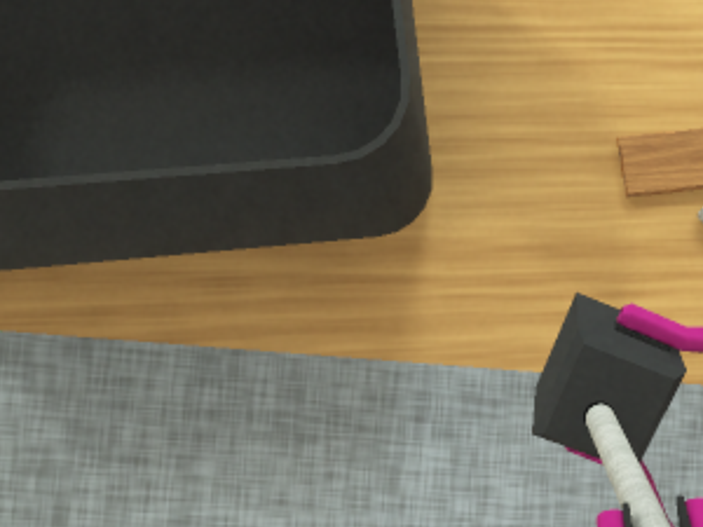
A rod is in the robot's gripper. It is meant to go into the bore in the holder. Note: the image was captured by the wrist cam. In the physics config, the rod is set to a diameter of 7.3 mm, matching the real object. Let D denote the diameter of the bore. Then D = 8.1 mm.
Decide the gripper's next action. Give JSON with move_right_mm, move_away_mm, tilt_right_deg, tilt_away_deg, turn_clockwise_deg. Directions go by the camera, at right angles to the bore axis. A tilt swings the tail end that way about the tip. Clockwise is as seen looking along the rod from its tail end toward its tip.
{"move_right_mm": -0.1, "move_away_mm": 0.0, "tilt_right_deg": -8, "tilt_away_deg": 2, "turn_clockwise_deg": 0}

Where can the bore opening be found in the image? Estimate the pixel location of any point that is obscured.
(599, 416)

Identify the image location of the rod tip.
(599, 417)

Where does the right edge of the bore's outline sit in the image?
(615, 414)

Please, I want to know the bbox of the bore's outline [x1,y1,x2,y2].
[583, 401, 615, 430]

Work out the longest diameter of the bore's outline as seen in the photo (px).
32 px

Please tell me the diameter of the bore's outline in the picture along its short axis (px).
29 px

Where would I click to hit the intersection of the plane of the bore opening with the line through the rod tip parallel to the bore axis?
(599, 416)
